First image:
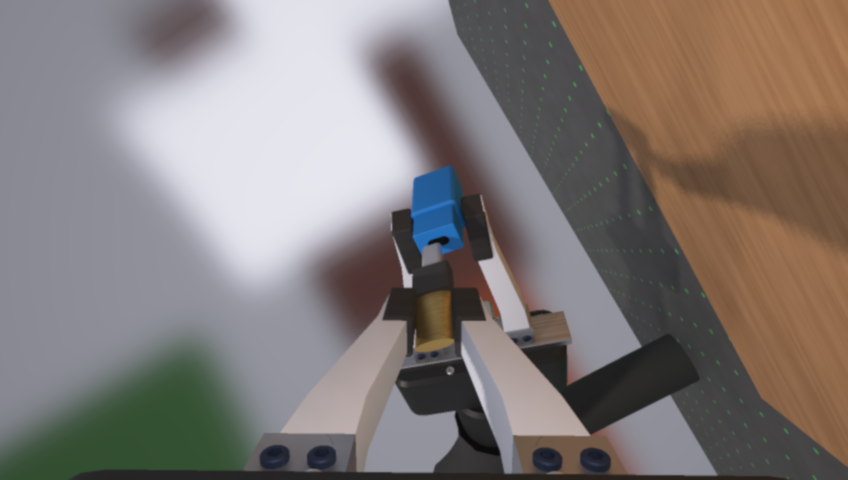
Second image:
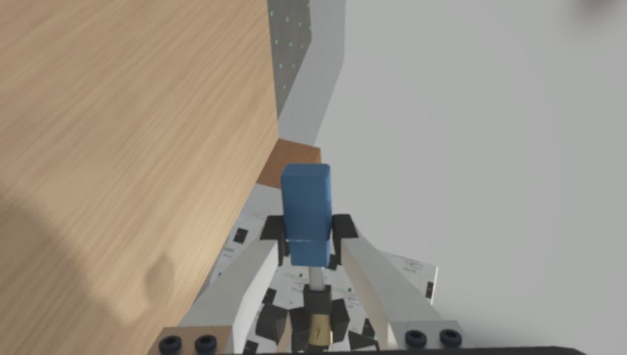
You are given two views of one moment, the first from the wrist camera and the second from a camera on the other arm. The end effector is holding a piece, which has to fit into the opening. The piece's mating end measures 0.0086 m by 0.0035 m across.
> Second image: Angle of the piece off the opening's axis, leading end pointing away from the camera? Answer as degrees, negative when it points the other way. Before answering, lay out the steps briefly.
Leading end at (316, 265)
50 mm back along its center line: (319, 339)
If it were straight, that would be at (320, 334)
The difference has a component of 4.2 px toward the camera
At about 1.37 px/mm, that's 4.2 / 1.37 = 3.1 mm
Its tail end leans asin(3.1 / 50) = 4° that way, so its leading end points away from the camera
=> 4

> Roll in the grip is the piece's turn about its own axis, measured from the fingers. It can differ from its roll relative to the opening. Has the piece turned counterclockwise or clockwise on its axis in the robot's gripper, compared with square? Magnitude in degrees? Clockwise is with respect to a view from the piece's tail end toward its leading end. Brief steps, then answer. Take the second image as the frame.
Across its leading end, its midline runs from (308, 264) to (323, 265)
Square in the fingers, that would run from (308, 266) to (323, 264)
So it's rolled about 21° counterclockwise
=> Counterclockwise, 21°

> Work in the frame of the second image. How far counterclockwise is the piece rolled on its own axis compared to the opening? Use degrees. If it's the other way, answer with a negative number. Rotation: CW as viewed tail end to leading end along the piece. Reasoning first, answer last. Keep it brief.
Across its leading end, its midline runs from (308, 264) to (323, 265)
Matched to the opening, that would run from (308, 264) to (323, 265)
So it's rolled about 0°
=> 0

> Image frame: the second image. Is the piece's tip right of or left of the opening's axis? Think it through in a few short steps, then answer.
Leading end at (316, 265), opening at (311, 258)
Gap along the axis ≈ 5.6 mm
Pushed straight in, it lands at (315, 256)
Its miss has a component of 4.8 px right
Scale that way ≈ 1.92 px/mm
Offset = 4.8 / 1.92 = 2.5 mm
=> Right

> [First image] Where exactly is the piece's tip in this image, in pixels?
(431, 247)

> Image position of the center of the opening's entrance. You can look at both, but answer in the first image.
(438, 242)

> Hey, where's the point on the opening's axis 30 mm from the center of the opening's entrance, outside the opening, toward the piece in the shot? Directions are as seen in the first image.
(439, 288)

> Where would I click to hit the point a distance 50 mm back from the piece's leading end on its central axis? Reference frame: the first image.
(434, 340)

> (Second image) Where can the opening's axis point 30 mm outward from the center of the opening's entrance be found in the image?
(313, 303)

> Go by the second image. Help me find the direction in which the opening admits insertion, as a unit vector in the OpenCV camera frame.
[-0.05, -0.91, -0.42]

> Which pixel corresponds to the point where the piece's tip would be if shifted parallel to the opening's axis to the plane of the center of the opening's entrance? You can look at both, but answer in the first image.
(432, 239)
